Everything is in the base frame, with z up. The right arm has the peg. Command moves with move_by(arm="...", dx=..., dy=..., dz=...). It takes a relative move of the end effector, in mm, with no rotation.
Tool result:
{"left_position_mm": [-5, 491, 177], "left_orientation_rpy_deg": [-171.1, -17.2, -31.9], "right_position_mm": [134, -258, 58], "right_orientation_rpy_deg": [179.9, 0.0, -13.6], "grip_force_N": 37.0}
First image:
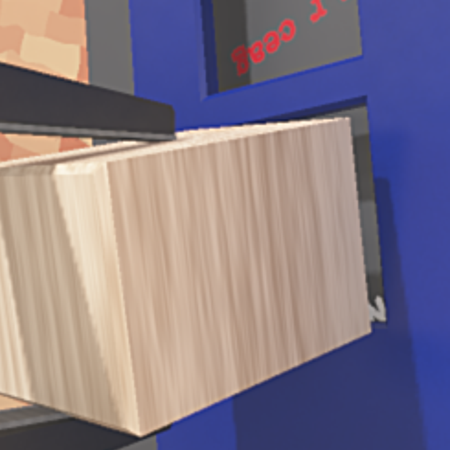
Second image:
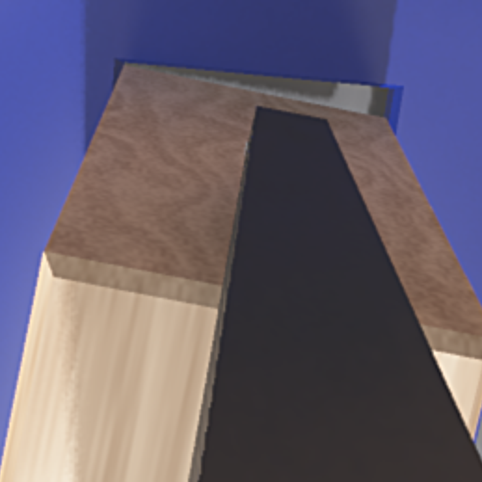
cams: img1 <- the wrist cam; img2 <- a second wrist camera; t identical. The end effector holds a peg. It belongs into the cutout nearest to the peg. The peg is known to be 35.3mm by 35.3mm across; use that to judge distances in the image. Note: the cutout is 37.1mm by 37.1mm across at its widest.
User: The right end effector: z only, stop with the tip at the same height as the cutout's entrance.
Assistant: move_by(arm="right", dx=0, dy=0, dz=-5)
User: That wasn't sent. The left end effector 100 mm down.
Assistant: move_by(arm="left", dx=0, dy=0, dz=-100)
